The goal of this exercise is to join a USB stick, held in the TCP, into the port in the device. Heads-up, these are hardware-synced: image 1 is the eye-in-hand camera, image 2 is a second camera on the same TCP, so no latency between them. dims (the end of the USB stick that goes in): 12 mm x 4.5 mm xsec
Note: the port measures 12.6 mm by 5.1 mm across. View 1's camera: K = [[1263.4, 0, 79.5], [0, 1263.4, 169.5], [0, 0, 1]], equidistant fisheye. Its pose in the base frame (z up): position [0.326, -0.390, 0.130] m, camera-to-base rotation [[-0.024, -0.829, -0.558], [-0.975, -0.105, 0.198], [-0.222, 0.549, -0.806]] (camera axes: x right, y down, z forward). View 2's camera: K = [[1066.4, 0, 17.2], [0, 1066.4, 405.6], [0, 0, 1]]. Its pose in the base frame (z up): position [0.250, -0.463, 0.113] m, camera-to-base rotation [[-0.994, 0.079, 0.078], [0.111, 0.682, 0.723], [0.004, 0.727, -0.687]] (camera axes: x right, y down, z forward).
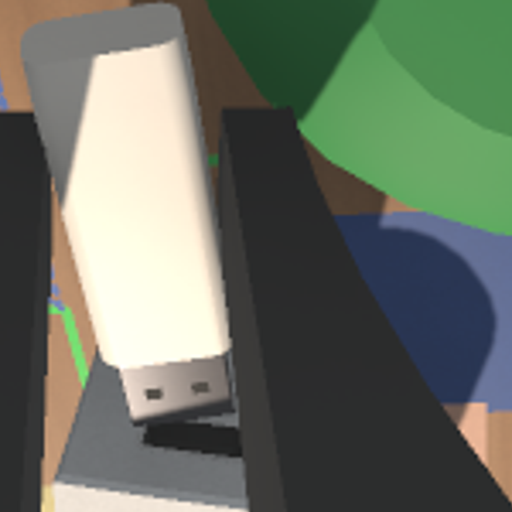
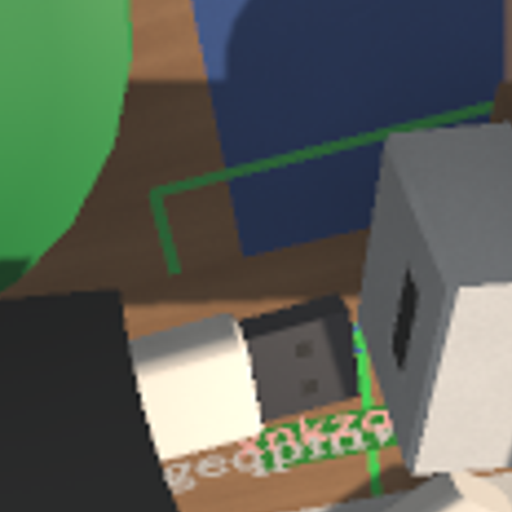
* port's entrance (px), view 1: [196, 437]
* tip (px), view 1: [183, 407]
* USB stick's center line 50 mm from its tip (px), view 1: [106, 58]
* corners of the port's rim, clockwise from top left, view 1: [148, 415], [250, 429], [244, 459], [141, 445]
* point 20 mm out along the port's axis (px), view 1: [202, 312]
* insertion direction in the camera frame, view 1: [0.02, 0.83, 0.56]
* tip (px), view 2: [350, 344]
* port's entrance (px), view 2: [404, 321]
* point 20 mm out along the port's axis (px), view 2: [226, 336]
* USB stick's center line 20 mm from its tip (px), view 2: [179, 392]
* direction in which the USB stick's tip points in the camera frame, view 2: [0.96, -0.27, -0.10]
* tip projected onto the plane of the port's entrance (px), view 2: [405, 340]
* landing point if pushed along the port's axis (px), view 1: [181, 443]
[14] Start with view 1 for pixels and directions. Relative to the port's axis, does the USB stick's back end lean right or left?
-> left
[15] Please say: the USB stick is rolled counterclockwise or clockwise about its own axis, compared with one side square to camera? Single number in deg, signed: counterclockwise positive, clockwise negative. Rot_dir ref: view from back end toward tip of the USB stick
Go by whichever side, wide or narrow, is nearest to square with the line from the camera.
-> -6
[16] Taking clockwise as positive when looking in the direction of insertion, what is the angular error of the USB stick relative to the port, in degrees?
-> -12°
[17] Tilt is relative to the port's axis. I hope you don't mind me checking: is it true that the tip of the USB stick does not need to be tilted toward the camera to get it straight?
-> No
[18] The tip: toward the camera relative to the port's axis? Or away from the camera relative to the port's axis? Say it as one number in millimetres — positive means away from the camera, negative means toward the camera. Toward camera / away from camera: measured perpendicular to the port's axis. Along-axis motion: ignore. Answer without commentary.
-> -1
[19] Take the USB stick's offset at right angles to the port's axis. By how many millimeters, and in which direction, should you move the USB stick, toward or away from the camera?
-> 1 mm away from the camera
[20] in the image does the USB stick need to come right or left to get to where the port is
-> right
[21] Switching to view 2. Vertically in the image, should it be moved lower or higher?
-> Higher
